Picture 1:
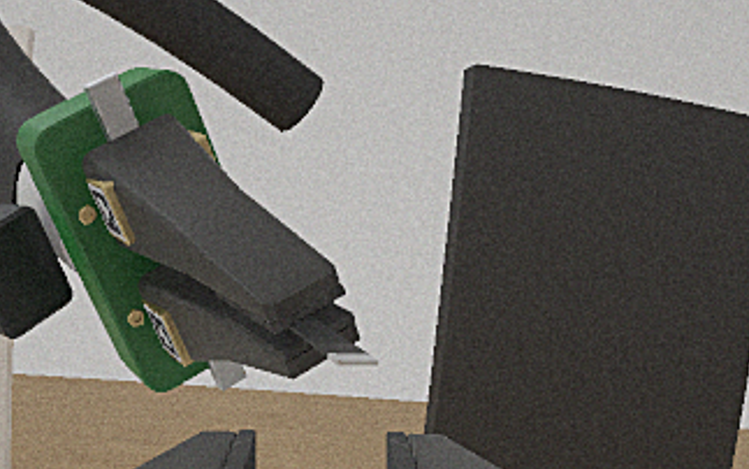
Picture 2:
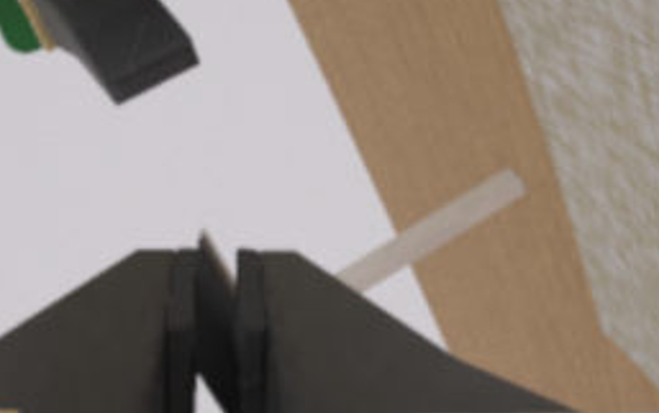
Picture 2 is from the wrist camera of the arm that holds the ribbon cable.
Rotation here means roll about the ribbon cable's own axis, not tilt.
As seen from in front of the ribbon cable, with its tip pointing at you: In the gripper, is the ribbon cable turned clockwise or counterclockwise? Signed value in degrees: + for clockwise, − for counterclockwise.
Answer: 31
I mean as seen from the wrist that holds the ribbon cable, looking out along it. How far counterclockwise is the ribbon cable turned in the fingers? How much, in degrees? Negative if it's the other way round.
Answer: 31
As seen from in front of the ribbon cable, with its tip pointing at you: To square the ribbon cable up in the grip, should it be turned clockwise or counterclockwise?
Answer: counterclockwise
